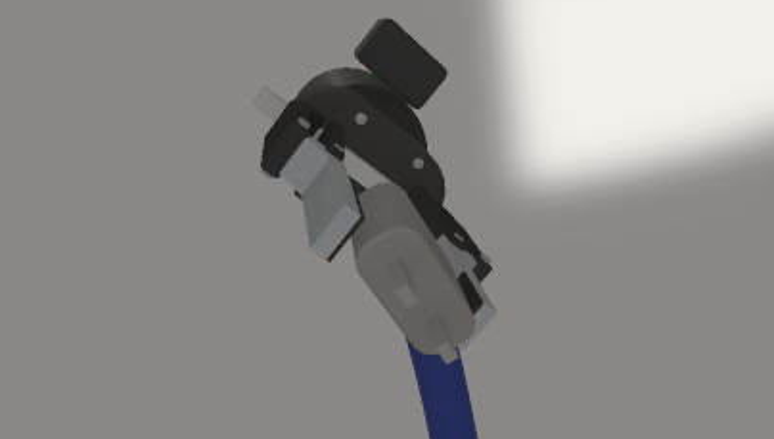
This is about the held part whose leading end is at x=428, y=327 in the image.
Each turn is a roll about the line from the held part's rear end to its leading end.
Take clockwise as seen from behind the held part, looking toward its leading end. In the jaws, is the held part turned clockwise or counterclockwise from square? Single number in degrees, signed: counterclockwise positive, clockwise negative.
20
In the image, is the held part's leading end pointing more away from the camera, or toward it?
Toward
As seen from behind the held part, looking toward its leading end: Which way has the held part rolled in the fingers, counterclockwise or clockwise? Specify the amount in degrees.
Counterclockwise, 20 deg
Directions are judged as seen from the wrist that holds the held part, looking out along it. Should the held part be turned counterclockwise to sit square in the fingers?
No
